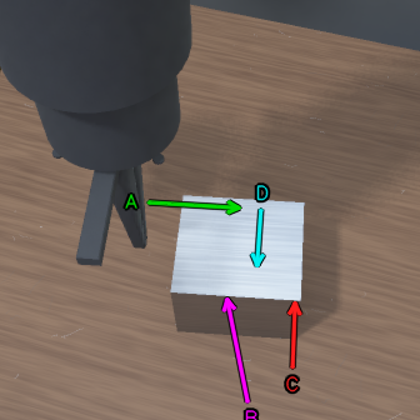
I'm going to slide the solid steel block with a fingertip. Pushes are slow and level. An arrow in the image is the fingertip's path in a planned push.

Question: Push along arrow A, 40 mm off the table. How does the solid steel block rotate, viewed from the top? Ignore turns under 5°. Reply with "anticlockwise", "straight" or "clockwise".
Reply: clockwise
